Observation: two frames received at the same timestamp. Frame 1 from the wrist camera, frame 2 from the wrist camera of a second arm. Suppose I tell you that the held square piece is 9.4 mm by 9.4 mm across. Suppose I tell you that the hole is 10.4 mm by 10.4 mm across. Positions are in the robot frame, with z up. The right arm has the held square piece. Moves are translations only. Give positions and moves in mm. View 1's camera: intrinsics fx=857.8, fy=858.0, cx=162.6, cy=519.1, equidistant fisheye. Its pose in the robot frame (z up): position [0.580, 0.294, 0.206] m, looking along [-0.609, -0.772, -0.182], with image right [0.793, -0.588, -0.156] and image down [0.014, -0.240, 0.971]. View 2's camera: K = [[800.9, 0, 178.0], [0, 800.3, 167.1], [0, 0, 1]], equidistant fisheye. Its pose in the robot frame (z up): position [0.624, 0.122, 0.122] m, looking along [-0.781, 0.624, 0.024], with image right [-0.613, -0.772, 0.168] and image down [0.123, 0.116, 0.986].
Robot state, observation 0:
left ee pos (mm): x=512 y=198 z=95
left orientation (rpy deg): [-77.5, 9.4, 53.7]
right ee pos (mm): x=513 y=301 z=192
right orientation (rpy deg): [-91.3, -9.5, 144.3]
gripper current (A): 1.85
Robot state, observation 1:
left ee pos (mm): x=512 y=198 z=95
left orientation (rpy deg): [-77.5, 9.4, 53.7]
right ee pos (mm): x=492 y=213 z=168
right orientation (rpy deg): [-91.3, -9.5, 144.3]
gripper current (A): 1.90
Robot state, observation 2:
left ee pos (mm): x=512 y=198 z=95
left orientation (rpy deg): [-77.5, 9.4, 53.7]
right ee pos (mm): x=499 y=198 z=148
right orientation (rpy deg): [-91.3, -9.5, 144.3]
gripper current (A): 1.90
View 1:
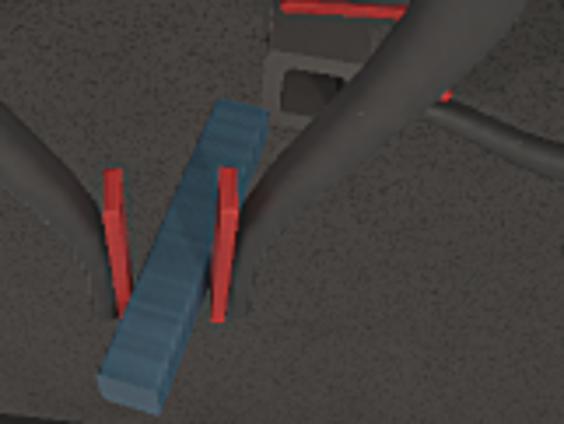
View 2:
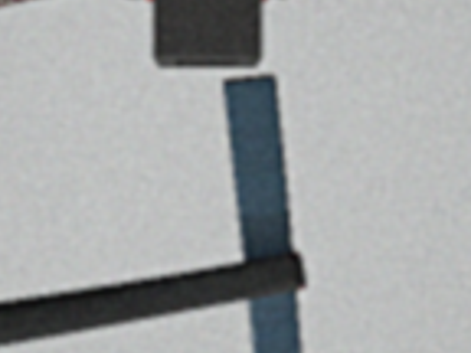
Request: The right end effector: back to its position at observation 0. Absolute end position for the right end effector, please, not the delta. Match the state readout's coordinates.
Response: x=513 y=301 z=192
